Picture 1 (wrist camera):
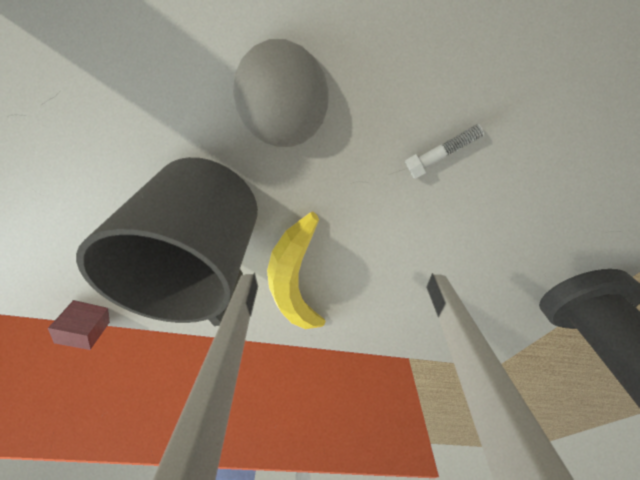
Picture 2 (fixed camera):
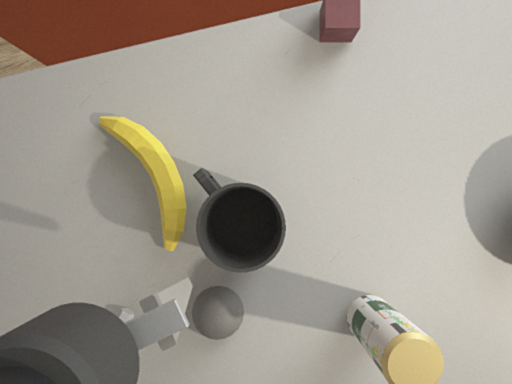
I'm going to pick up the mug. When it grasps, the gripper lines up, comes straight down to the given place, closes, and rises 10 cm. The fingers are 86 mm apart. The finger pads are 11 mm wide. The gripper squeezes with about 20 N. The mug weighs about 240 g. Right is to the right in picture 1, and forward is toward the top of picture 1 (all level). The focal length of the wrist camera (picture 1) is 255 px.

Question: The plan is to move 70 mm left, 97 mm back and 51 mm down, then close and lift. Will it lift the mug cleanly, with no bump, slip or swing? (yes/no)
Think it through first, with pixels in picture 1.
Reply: Open fingertips: (207, 306) and (302, 307)
Their height above the table: 56 mm
Way in: clear.
The fingers overlap it by 21 mm from their tips.
They meet a corner or a slope.
That's too steep for friction to hold.
Answer: no
